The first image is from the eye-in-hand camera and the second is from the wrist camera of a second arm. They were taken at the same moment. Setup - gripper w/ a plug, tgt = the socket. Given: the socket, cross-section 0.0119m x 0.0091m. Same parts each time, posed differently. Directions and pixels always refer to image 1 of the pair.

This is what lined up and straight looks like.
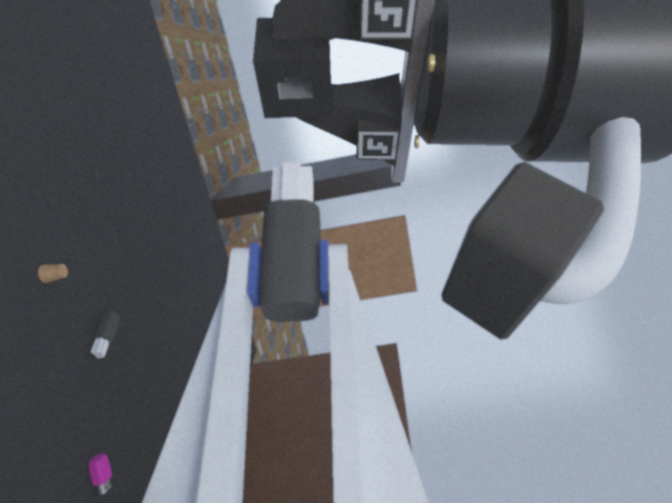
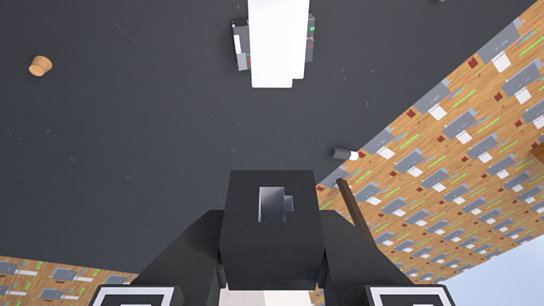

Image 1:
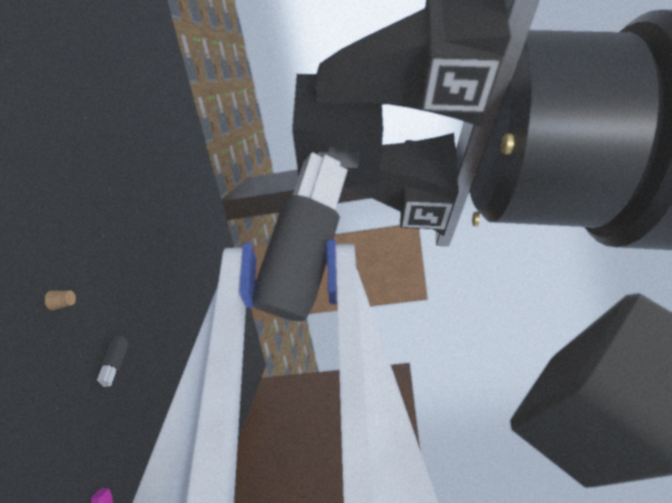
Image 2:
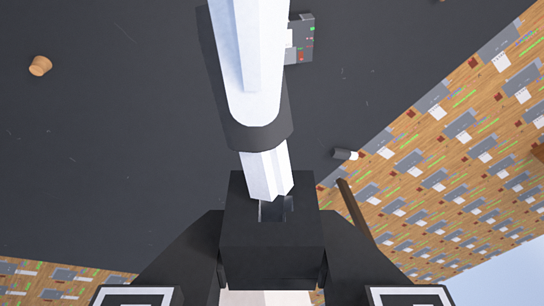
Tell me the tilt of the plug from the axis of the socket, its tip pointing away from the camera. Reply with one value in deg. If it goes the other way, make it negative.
-11

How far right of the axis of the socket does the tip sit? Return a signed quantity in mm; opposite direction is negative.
-3.8

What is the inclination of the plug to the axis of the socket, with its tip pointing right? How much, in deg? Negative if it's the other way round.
14
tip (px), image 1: (325, 164)
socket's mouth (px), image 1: (338, 160)
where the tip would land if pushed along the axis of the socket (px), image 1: (325, 160)
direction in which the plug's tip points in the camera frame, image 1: [0.26, -0.91, 0.32]
